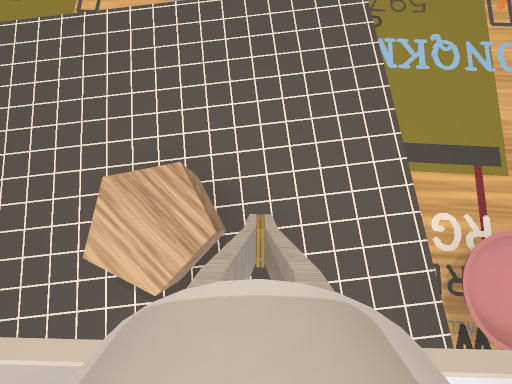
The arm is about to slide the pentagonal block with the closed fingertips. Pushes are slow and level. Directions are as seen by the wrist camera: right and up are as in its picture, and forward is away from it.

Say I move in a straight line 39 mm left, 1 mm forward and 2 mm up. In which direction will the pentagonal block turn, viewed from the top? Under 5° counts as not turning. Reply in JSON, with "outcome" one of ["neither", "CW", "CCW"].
{"outcome": "neither"}
